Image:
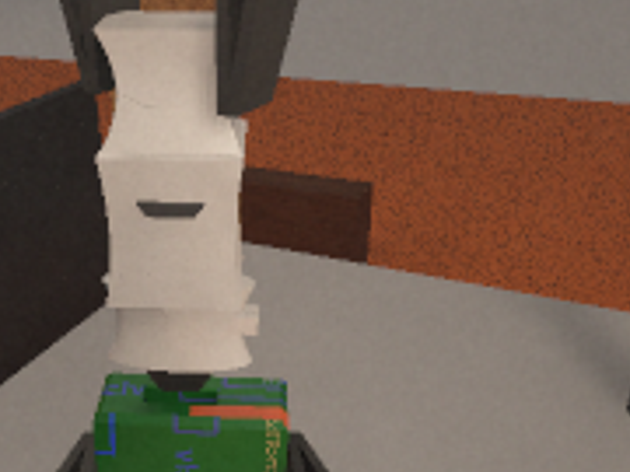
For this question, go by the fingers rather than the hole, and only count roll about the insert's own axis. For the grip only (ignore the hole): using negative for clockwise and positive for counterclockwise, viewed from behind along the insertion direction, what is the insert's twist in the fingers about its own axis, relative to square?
28.9°
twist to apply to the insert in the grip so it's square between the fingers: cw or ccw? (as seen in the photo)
cw
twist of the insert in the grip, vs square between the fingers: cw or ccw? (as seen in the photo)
ccw
